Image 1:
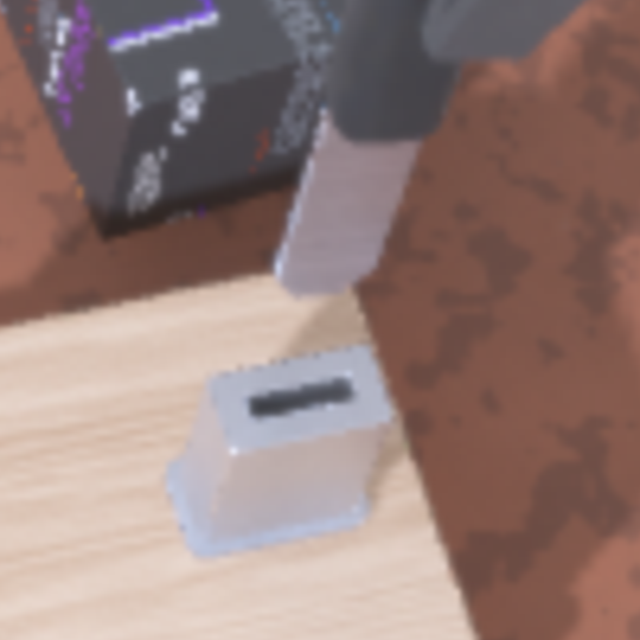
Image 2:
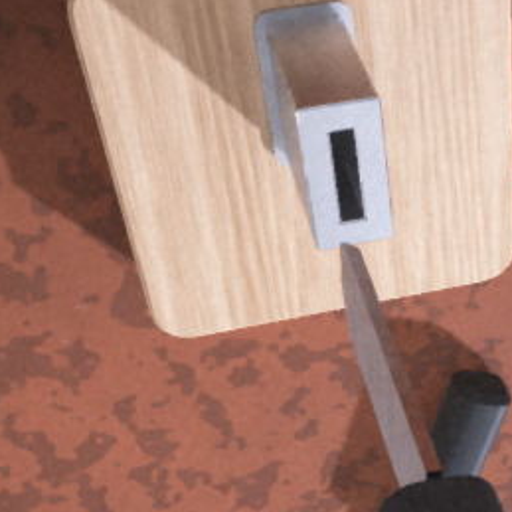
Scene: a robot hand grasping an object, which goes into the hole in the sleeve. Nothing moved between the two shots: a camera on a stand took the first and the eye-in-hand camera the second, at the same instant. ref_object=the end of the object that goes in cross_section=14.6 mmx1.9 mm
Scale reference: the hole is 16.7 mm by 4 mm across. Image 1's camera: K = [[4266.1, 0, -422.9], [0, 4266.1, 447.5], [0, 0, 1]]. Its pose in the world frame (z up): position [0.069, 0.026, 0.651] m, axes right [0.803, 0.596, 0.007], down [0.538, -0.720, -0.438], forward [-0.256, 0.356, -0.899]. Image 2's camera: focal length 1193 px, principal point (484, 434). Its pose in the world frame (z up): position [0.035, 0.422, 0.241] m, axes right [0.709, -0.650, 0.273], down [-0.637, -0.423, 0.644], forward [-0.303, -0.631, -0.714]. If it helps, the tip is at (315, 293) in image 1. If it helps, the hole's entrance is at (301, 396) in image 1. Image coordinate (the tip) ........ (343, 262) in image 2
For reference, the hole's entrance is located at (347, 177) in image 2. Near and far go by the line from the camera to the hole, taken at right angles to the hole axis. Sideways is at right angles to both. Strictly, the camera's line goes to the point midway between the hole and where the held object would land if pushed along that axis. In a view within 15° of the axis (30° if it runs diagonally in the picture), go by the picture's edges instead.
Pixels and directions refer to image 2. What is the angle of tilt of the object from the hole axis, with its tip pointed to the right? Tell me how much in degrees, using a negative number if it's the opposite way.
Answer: 0
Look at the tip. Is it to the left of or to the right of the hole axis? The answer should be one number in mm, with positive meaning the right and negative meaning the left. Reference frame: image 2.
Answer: -5
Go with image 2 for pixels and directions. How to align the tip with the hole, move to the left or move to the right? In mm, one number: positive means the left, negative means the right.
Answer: -5
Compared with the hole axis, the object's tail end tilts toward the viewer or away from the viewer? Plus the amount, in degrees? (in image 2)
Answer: 0°
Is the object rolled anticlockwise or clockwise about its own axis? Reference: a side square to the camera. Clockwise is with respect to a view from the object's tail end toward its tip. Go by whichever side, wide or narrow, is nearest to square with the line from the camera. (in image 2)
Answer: clockwise
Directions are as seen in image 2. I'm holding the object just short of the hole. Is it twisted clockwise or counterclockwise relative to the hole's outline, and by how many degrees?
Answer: Clockwise, 5 degrees.
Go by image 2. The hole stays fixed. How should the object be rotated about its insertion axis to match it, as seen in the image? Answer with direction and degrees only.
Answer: counterclockwise 5 degrees
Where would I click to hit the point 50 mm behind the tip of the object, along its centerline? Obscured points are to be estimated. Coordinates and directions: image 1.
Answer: (374, 123)
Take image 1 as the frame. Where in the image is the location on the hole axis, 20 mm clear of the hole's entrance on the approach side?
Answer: (322, 336)
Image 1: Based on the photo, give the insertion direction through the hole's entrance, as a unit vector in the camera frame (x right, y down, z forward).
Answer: [-0.01, 0.44, 0.90]
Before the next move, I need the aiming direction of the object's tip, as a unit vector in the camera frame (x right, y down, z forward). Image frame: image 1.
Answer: [-0.01, 0.44, 0.90]
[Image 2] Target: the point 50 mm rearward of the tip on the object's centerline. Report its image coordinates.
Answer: (422, 488)
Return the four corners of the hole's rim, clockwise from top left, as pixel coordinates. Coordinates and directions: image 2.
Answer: (329, 133), (354, 129), (365, 219), (341, 223)
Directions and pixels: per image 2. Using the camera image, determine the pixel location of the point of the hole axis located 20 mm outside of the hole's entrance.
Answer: (373, 242)
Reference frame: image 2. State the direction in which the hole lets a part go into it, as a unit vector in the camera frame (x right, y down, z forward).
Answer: [-0.27, -0.64, 0.71]
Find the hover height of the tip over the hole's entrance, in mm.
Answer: 24 mm
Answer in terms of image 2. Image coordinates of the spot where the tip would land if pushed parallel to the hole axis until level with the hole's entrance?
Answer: (316, 183)
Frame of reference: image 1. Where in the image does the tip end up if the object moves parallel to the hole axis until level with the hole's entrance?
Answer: (290, 366)
